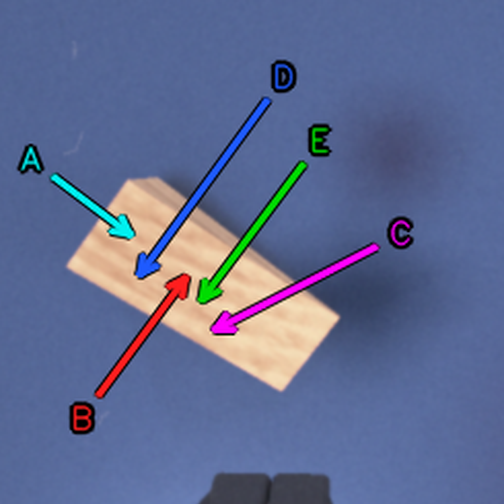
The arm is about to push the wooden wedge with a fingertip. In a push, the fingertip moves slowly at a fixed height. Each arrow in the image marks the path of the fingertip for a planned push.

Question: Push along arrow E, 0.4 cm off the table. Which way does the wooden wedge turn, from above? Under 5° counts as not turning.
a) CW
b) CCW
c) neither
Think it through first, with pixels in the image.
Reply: The push goes from (302, 164) to (201, 299).
In the image, it goes mostly down.
The center of mass is at (188, 270). Projected to the push's height, it's at (193, 268).
The push's line passes right of the center of mass.
Pushing down, right of the center of mass, turns it clockwise.
Answer: a
